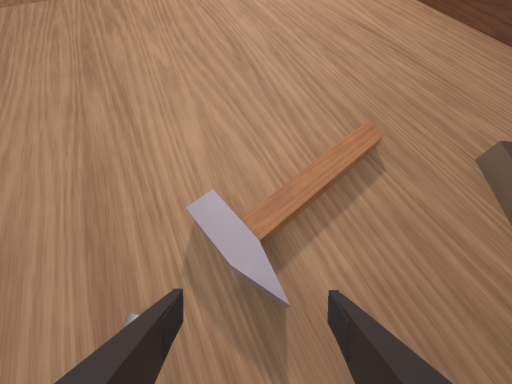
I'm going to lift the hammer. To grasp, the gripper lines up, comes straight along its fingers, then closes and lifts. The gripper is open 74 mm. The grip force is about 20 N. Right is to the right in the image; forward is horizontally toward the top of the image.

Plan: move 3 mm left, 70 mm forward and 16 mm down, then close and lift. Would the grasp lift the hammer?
No.

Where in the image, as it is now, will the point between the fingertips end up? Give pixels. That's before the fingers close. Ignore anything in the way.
(251, 200)
